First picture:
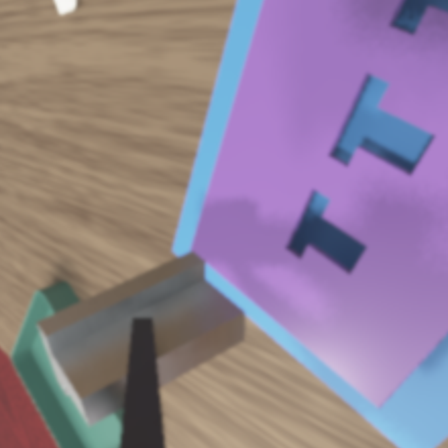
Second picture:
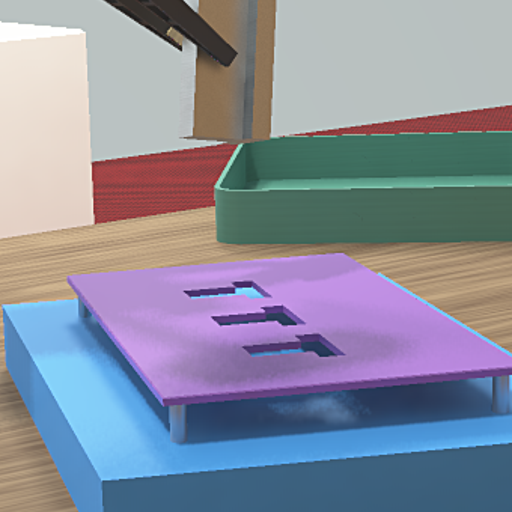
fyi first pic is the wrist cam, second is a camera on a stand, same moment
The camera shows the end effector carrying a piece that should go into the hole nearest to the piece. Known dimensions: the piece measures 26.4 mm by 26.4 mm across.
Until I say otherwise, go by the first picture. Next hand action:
Tilt the piece's rear end 14° nearer to the camera, pivoting on its tip. Roll it 11° clockwise, as seen from its rear end. Shift the piece 2.4 mm toward the top of the picture and 6.9 mm nearer to the camera. Then guide it straight in.
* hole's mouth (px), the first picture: (327, 239)
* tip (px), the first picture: (218, 303)
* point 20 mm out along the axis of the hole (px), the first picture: (294, 256)
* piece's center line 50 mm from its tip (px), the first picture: (75, 376)
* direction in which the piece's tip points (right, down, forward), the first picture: [0.86, -0.42, 0.31]
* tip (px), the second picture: (219, 139)
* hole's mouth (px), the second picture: (224, 291)
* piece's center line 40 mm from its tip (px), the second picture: (224, 27)
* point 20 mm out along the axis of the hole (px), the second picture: (223, 236)
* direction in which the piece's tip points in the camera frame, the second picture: [-0.04, 1.00, -0.01]
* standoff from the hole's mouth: 53.8 mm
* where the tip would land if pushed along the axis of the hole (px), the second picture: (223, 287)
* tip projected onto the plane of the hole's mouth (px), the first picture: (315, 252)

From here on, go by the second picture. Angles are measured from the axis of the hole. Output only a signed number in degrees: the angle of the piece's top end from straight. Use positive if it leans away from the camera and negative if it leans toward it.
14

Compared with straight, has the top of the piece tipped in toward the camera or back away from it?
It has tipped 14 degrees back away from the camera.

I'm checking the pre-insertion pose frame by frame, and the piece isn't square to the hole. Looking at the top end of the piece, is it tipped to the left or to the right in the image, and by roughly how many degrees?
To the right, about 4°

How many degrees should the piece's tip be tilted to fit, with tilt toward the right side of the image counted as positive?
4°
